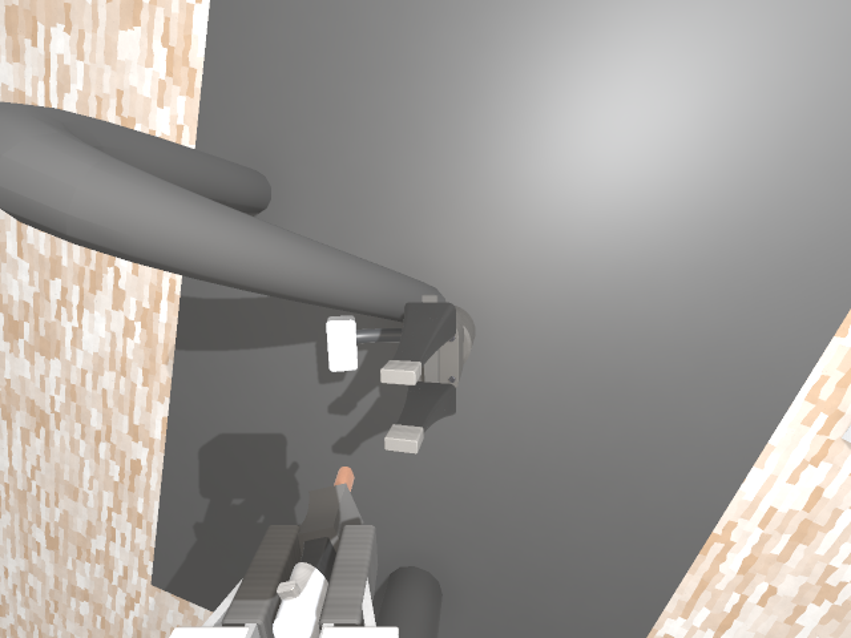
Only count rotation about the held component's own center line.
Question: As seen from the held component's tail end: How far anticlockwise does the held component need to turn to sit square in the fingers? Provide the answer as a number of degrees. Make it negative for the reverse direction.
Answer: -15
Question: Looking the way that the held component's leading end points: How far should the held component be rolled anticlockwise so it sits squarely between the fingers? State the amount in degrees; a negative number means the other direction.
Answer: -15
